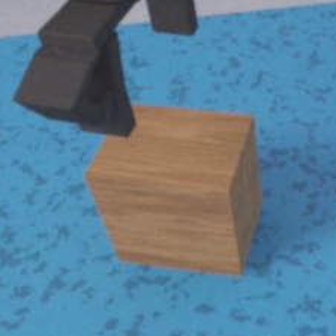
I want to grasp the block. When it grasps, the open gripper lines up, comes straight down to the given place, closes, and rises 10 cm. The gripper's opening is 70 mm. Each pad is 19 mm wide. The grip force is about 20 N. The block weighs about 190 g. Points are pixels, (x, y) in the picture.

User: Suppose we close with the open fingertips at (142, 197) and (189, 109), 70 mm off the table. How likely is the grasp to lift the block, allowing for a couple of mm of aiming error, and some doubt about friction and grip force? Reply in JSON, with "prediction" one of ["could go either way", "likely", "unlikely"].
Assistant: {"prediction": "could go either way"}
